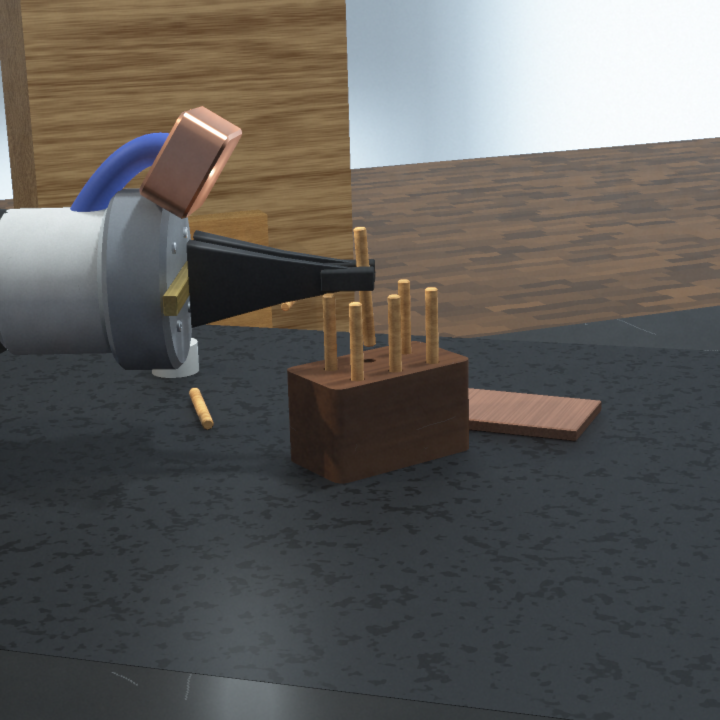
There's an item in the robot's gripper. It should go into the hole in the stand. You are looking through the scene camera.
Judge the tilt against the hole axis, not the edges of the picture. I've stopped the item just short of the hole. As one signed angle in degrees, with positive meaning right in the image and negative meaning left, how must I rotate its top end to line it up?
3°
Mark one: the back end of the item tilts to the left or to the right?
left
